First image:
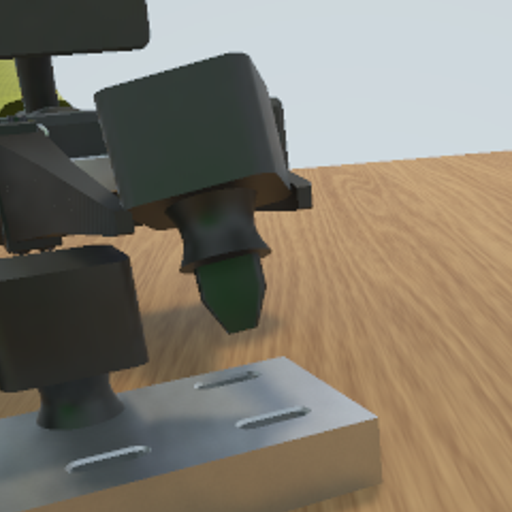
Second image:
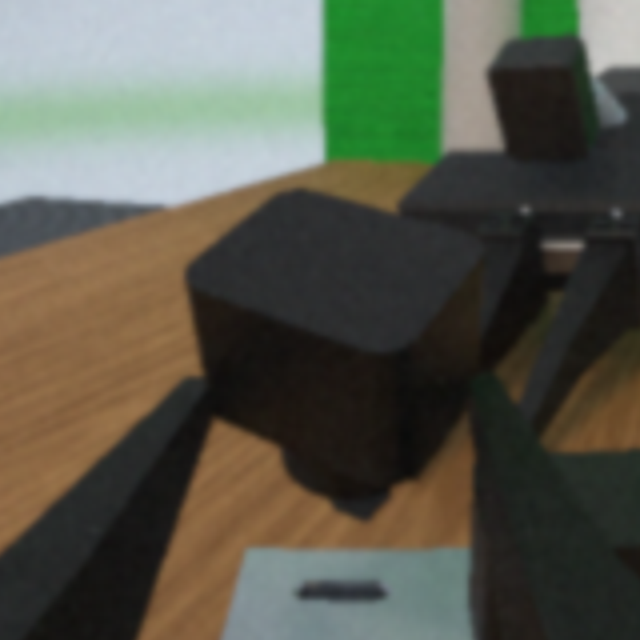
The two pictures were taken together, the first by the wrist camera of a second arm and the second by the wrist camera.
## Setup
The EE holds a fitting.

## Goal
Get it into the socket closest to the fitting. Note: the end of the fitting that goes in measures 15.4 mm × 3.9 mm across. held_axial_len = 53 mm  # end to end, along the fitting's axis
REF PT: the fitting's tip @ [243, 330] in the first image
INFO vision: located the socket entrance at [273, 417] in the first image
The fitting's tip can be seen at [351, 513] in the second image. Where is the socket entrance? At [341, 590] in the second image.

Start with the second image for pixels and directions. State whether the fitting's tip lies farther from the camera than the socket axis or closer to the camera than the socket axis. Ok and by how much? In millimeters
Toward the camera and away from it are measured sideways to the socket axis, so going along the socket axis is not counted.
closer, 5.7 mm

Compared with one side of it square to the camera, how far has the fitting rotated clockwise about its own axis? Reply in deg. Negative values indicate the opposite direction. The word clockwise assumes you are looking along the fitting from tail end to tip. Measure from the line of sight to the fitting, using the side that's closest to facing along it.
+34

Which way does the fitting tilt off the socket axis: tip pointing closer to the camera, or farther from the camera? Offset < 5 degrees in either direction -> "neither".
farther

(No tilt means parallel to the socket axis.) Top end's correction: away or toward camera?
away

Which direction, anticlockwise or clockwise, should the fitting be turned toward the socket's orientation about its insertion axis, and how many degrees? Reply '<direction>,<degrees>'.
anticlockwise,29

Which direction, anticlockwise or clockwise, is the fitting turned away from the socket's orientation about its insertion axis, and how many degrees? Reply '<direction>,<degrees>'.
clockwise,29

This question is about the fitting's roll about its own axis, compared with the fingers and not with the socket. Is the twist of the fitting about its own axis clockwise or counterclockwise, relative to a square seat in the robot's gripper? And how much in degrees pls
clockwise, 29 degrees

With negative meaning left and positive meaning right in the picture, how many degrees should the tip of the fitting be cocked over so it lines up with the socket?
-2°

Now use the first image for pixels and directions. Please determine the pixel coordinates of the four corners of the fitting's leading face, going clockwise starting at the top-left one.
[227, 334], [257, 327], [258, 327], [229, 334]

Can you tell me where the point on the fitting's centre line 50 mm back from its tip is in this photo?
[187, 105]

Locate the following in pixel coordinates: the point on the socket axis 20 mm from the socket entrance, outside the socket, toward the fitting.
[263, 334]

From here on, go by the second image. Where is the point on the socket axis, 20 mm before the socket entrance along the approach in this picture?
[337, 497]

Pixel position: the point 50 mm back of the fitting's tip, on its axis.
[335, 275]

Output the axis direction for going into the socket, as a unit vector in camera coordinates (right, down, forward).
[0.01, 0.98, 0.18]

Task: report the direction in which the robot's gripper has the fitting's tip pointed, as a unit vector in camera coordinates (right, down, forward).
[0.01, 0.85, 0.53]

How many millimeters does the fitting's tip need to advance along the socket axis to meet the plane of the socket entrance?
20.0 mm

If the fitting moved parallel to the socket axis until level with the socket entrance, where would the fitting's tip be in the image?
[355, 607]

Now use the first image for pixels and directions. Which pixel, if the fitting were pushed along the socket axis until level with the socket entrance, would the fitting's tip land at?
[254, 413]
